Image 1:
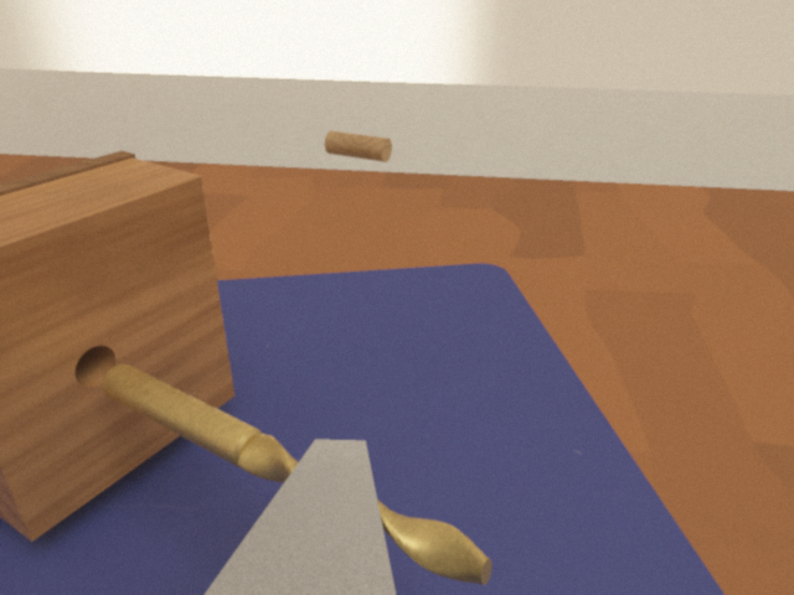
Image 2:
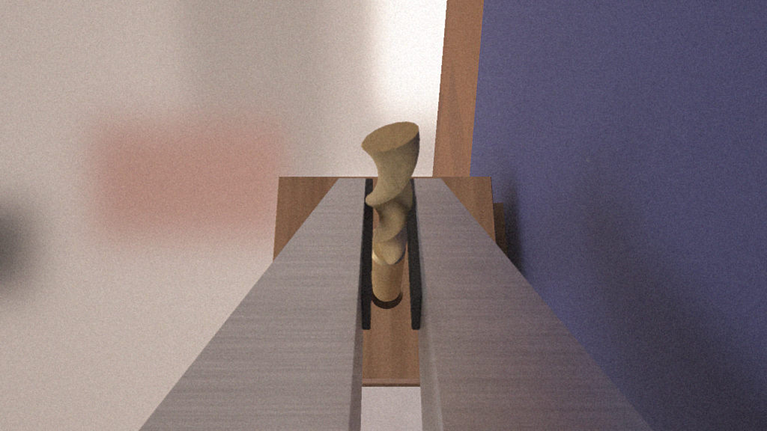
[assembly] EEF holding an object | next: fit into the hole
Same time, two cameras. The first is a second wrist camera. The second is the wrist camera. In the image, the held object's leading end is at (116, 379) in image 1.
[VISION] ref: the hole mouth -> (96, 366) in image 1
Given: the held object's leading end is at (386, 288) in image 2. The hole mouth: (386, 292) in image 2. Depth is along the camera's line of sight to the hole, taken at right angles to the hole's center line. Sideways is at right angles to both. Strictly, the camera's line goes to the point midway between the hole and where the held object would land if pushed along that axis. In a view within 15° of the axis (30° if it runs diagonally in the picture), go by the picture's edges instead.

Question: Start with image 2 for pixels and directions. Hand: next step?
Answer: It's lined up and straight, so guide it straight in.

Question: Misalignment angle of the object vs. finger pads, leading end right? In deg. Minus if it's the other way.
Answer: 0
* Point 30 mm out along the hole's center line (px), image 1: (167, 403)
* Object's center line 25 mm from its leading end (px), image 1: (178, 411)
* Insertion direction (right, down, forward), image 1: [-0.85, -0.27, 0.46]
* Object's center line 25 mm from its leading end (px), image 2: (387, 270)
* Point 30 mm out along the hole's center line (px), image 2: (387, 272)
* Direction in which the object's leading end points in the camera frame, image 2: [0.00, 0.34, 0.94]
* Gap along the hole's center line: 10 mm
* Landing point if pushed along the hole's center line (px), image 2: (386, 294)
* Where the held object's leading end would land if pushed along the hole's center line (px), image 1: (93, 367)
